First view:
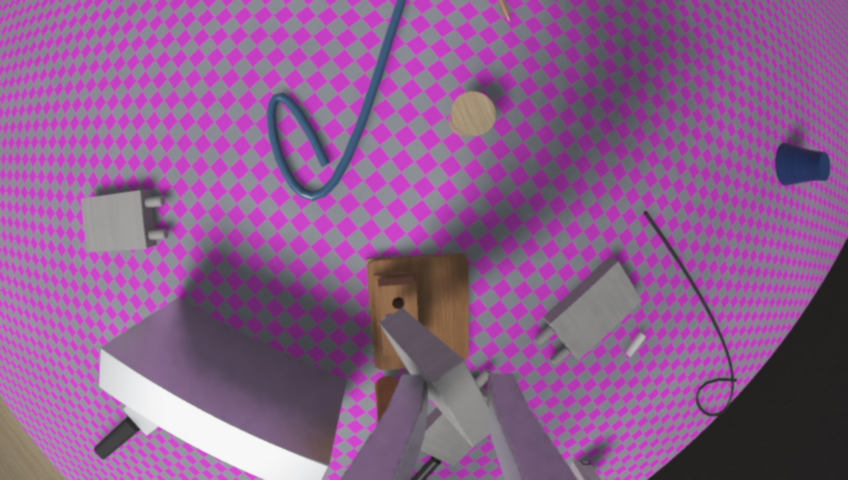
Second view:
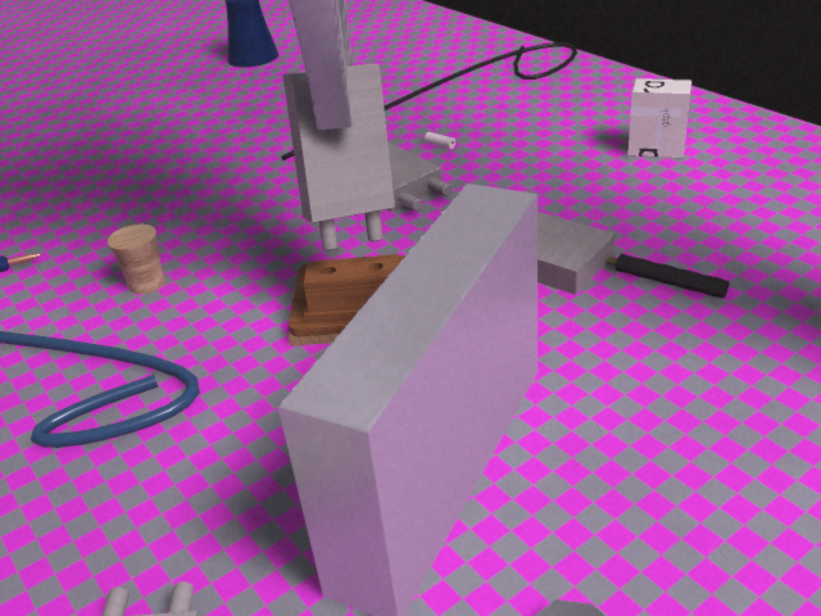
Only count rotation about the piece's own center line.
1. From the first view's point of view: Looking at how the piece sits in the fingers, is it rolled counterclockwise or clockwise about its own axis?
Counterclockwise

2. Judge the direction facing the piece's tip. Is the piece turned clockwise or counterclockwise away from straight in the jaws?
Clockwise

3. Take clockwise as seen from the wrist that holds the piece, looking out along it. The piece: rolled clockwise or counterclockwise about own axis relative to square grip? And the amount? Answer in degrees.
Counterclockwise, 25.0°

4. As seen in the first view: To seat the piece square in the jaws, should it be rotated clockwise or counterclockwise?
Clockwise
